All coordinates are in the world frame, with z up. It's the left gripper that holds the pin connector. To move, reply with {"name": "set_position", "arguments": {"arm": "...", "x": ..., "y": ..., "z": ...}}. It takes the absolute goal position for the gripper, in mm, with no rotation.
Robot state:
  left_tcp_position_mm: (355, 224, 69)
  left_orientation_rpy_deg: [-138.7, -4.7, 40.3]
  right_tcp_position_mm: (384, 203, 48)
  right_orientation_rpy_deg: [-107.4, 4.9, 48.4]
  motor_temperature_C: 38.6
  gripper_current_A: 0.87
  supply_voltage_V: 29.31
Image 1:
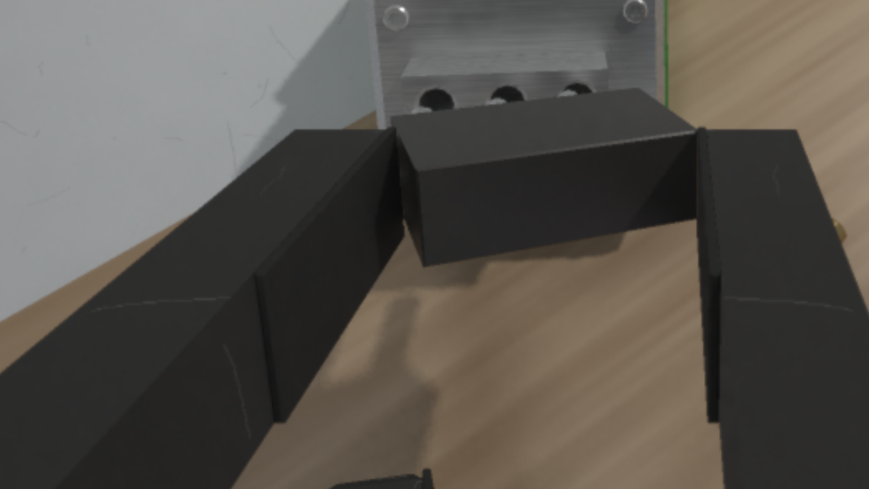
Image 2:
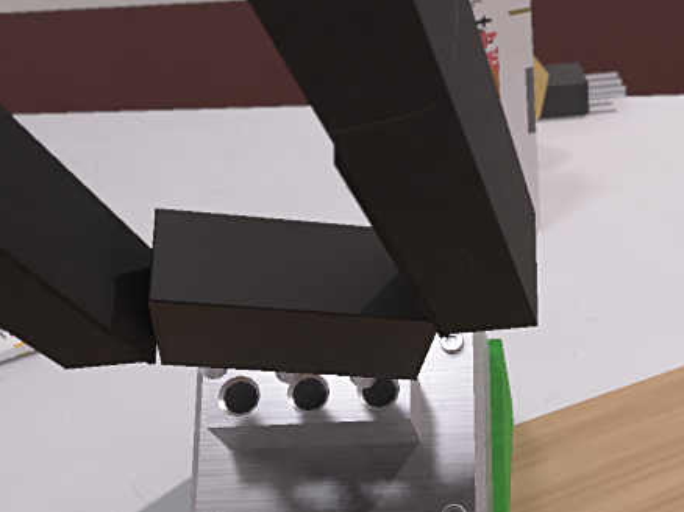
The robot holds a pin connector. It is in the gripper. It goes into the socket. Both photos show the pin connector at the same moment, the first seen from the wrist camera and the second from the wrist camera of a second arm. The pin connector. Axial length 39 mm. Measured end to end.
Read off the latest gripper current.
0.87 A
